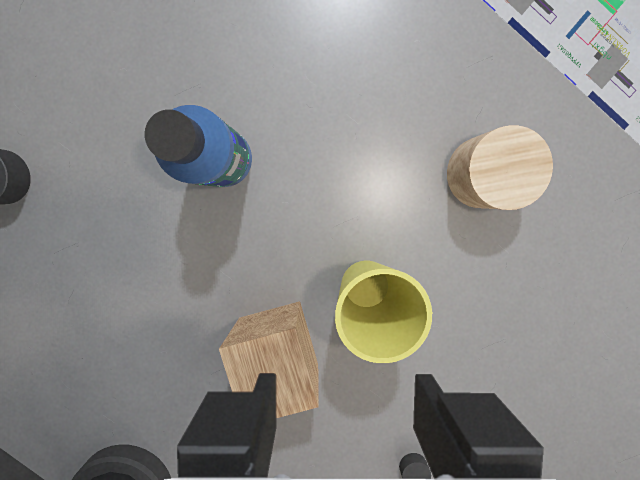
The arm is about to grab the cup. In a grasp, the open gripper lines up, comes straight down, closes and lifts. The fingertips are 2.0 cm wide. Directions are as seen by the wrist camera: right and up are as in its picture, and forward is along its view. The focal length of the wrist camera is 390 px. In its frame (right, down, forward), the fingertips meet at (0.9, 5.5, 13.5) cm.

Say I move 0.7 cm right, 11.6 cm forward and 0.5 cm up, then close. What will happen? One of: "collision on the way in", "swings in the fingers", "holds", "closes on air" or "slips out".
closes on air
